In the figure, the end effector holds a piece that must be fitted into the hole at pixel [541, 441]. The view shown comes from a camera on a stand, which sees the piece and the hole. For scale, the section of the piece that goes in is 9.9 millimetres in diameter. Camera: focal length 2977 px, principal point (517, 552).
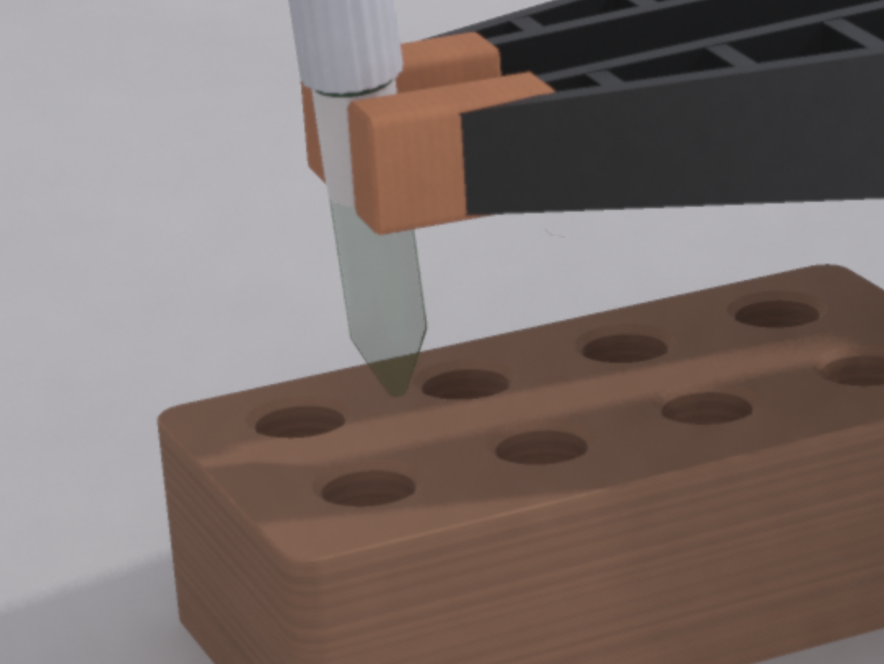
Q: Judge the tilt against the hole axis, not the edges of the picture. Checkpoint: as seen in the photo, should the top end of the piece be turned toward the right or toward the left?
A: right
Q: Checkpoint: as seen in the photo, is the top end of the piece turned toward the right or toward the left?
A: left
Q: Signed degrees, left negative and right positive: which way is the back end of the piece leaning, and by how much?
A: -3°
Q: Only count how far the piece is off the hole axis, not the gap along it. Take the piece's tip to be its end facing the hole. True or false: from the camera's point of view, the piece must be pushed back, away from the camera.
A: True
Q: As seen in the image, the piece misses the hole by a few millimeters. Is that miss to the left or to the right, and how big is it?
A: To the left, 18.0 mm
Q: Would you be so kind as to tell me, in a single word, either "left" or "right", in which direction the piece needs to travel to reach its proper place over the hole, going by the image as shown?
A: right
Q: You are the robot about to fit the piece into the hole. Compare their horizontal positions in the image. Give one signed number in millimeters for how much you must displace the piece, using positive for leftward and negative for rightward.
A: -18.0 mm
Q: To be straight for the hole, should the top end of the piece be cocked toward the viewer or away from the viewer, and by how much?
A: Away from the viewer, 6°
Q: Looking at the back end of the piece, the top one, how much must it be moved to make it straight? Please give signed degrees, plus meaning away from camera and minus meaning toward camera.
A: +6°
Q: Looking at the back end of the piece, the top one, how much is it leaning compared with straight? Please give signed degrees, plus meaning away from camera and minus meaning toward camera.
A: -6°
